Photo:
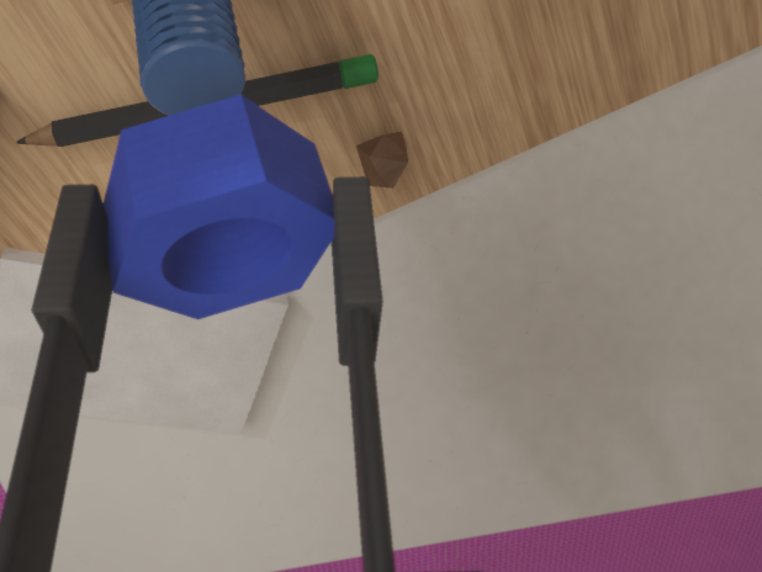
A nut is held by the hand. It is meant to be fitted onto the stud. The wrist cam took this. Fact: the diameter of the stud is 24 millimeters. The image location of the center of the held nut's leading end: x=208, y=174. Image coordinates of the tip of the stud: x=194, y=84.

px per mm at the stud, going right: 4.5
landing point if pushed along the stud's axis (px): x=193, y=79
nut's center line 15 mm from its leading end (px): x=222, y=235
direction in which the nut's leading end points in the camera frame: [-0.24, -0.81, 0.54]
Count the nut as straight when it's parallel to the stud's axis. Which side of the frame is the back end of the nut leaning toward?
Right
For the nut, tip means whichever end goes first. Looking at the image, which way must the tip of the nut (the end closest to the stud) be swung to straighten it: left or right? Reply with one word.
right
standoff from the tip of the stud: 27.4 mm
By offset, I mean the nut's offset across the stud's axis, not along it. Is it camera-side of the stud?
Yes.
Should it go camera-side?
No.
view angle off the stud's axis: 44°
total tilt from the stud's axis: 4°
